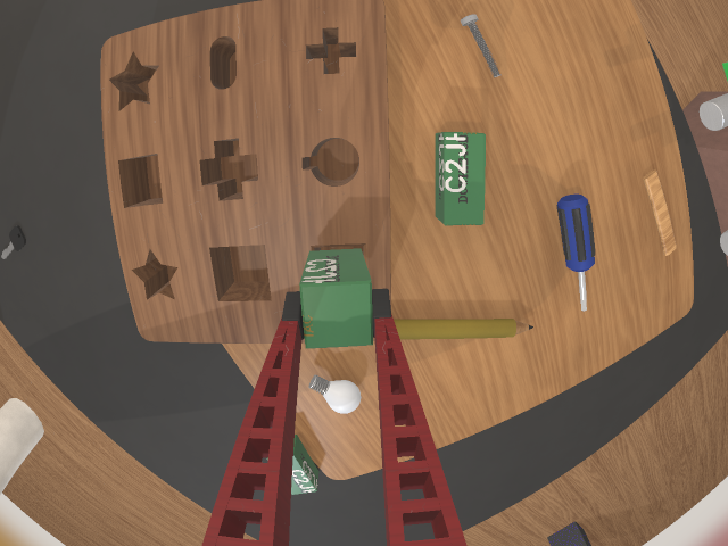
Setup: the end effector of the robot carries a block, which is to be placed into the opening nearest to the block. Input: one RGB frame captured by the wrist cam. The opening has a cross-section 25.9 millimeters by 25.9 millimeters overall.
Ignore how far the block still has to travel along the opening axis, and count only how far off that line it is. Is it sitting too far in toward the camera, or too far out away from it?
Too far in toward the camera
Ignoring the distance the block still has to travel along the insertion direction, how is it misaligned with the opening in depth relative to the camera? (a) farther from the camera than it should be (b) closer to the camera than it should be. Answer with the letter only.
b
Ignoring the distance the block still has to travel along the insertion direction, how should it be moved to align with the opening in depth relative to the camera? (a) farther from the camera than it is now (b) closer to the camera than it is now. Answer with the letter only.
a
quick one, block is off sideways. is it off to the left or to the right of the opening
to the left
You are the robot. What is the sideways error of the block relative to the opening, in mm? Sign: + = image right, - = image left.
-1.4 mm
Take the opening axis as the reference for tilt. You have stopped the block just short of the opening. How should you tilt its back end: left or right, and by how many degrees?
Left, 2.5°
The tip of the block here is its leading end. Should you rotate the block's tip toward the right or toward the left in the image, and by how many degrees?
Toward the right, 2.5°
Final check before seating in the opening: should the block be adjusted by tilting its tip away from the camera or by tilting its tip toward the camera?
It should be adjusted by tilting its tip 4.4° toward the camera.
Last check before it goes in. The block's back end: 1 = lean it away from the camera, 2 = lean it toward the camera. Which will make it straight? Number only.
1
